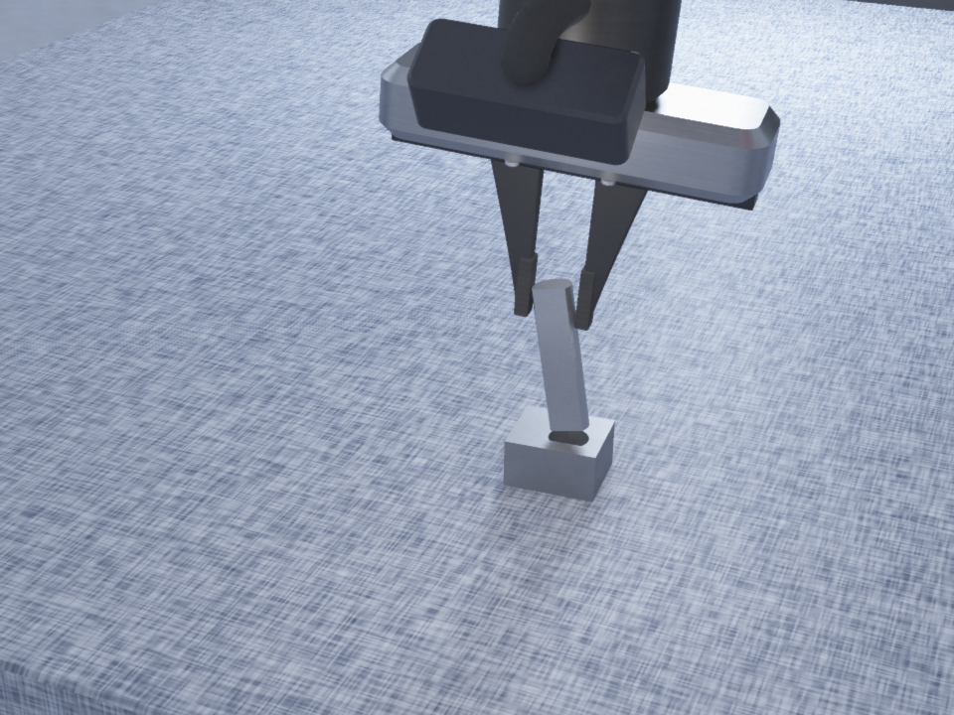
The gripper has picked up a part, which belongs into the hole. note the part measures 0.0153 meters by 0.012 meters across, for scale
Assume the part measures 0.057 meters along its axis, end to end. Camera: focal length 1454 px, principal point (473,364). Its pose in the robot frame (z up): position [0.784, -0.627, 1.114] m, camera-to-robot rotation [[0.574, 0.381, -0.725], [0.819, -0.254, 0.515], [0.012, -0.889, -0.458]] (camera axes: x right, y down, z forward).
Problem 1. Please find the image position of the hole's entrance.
(568,437)

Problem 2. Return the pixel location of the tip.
(569,426)

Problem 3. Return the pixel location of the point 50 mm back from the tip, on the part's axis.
(553,302)

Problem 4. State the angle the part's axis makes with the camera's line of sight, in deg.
67 degrees

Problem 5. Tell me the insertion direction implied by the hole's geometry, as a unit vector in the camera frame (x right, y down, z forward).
[-0.01, 0.89, 0.46]

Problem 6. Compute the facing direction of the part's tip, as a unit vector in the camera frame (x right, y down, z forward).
[0.14, 0.93, 0.34]

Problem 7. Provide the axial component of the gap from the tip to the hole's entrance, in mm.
5 mm

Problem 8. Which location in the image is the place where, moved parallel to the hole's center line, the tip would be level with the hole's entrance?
(569,437)

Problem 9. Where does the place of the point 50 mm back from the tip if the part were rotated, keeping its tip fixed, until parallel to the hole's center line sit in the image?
(575,307)

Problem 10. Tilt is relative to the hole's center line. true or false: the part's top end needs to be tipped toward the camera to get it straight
true

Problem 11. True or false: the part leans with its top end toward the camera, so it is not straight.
False

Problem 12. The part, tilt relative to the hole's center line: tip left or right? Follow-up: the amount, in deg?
right, 9 degrees

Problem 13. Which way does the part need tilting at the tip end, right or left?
Left

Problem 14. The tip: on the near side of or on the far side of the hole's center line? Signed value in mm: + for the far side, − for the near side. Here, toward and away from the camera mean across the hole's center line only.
0

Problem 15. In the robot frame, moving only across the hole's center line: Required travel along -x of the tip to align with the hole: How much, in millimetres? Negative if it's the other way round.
0

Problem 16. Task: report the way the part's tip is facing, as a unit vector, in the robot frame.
[0.18, 0.06, -0.98]

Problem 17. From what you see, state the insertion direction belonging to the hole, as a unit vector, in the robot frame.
[0.00, 0.00, -1.00]
